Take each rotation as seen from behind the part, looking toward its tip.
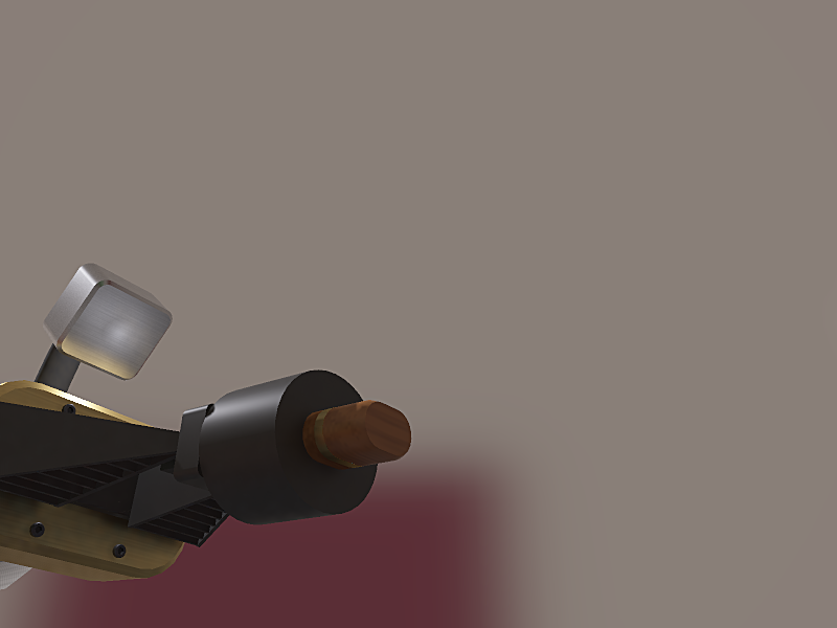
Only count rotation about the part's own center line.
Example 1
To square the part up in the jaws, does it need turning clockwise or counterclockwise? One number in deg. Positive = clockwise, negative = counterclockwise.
-2
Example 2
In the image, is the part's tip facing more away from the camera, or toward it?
toward
